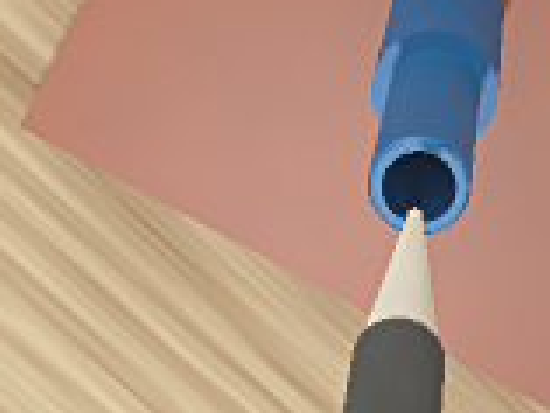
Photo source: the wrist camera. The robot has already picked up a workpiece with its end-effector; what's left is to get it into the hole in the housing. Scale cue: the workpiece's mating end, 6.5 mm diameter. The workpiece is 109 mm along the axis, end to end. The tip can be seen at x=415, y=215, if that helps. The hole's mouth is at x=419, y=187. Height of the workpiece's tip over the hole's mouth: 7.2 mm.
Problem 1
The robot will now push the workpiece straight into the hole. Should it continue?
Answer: Yes. It's lined up and straight, so guide it straight in.

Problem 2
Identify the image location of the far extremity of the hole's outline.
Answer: x=413, y=222

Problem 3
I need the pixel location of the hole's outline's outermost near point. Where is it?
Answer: x=424, y=151

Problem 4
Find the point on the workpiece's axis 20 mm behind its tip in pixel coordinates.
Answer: x=405, y=299

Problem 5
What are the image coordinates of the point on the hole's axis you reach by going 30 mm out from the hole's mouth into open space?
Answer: x=400, y=303

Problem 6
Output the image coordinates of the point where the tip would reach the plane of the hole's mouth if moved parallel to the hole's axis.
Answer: x=419, y=189
